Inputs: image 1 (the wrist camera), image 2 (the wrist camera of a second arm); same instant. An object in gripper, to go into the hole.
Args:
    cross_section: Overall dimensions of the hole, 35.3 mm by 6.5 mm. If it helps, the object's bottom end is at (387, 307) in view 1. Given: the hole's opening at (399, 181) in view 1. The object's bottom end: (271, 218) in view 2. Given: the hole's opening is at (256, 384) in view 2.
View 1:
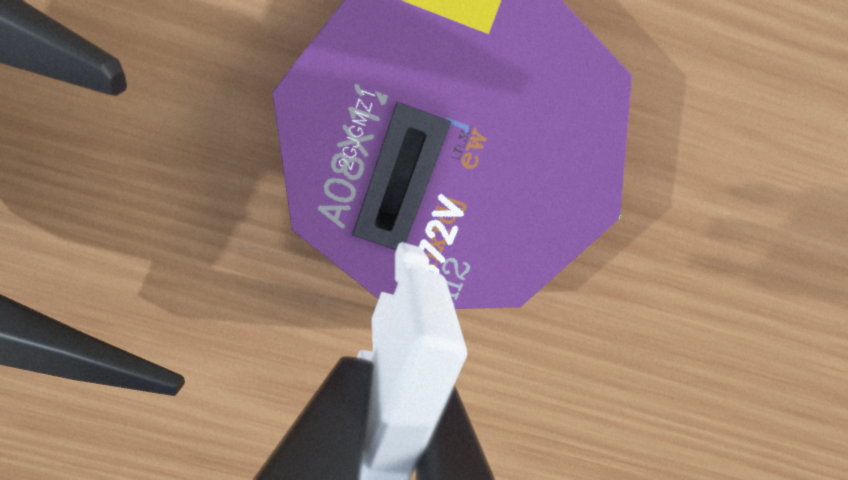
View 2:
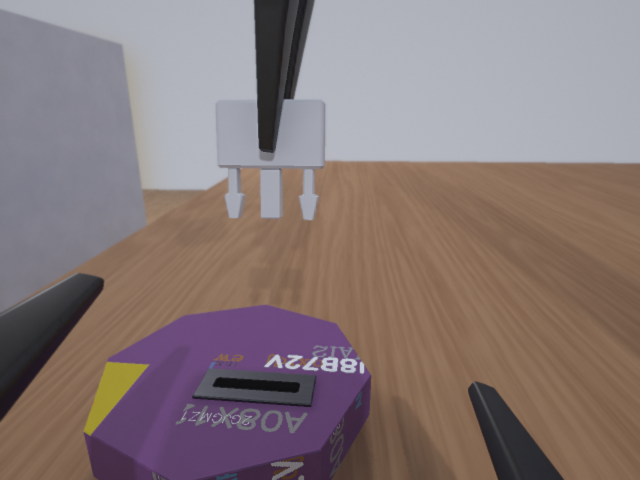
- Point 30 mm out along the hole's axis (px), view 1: (391, 210)
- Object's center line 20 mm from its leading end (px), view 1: (392, 363)
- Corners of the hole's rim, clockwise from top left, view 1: (407, 126), (427, 133), (391, 232), (373, 226)
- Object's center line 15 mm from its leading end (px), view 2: (271, 176)
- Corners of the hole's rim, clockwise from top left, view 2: (216, 376), (300, 382), (298, 393), (211, 387)
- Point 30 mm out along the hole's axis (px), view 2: (252, 318)
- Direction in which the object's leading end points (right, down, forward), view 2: [-0.01, 0.98, 0.17]
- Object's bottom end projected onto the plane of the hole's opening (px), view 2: (277, 378)
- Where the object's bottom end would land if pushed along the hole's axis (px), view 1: (406, 207)

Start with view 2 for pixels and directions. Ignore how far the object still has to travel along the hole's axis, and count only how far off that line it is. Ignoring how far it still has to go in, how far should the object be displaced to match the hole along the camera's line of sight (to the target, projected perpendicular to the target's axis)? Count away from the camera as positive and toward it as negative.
-3.0 mm

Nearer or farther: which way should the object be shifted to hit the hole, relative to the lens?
Nearer

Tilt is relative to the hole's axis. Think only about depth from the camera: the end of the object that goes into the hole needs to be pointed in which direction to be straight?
Away from the camera

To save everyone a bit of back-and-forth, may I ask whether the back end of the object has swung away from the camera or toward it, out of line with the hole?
Away

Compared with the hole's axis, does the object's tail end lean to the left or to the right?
Right
